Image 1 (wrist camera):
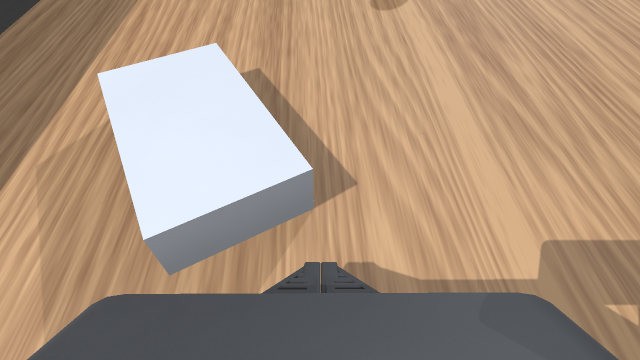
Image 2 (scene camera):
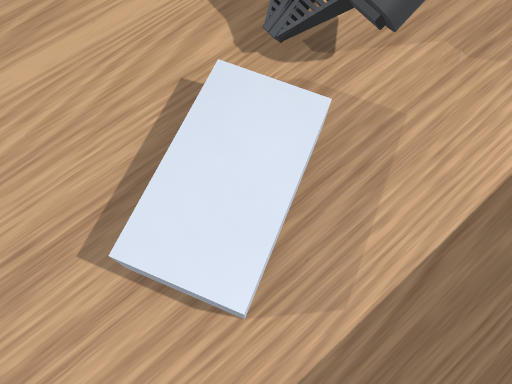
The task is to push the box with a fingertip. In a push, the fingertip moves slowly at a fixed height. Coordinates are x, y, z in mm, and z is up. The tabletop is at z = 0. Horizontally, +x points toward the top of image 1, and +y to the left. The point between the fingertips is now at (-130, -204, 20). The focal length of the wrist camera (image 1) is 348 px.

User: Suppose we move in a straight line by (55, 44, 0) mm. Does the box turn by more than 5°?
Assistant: No.

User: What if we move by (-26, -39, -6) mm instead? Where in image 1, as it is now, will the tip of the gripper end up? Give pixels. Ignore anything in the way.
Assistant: (417, 343)

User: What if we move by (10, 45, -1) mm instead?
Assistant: (224, 258)
